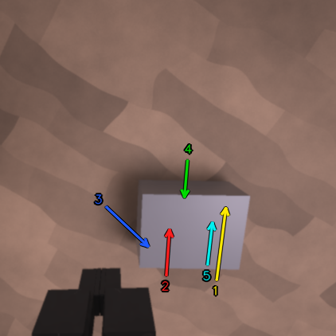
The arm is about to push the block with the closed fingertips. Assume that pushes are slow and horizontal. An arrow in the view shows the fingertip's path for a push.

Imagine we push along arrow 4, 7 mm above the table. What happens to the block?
It slides along with almost no turn.
